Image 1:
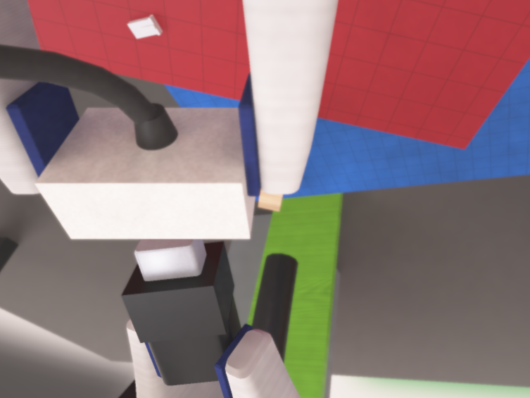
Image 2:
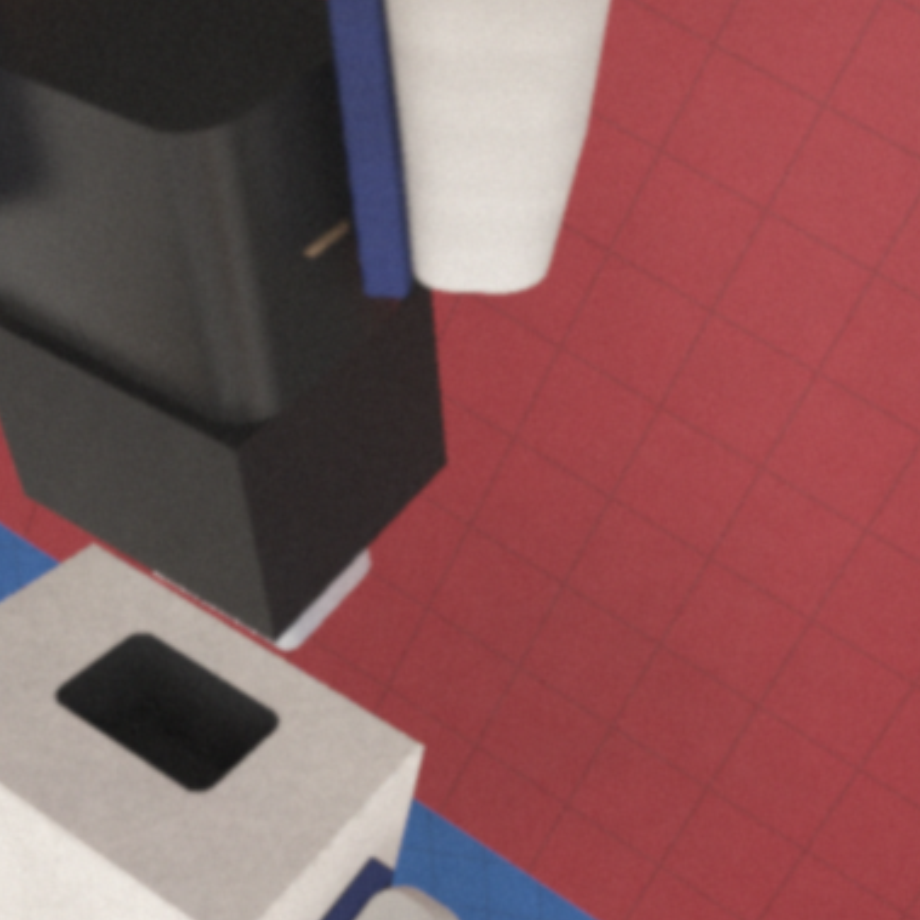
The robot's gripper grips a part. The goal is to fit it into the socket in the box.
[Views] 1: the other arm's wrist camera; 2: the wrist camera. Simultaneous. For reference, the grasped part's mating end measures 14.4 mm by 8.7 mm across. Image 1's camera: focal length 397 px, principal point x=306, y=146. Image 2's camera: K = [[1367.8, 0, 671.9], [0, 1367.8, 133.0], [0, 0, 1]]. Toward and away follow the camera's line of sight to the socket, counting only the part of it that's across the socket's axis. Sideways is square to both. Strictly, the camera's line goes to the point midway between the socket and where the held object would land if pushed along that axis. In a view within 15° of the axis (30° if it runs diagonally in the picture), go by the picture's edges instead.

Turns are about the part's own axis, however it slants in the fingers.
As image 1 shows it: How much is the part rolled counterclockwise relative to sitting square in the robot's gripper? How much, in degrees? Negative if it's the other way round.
+29
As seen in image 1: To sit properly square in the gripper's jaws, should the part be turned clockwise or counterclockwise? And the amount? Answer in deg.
29° clockwise
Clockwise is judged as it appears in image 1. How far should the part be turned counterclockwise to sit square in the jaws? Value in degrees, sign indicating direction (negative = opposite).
-29
